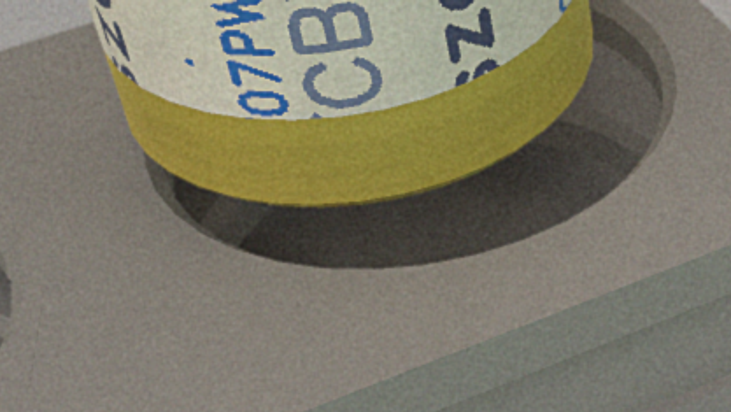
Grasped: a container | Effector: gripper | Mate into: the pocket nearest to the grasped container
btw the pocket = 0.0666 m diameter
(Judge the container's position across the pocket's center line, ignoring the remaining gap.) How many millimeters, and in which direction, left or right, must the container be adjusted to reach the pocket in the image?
5.5 mm, right

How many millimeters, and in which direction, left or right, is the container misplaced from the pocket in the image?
5.5 mm, left

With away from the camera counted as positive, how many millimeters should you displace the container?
-1.5 mm
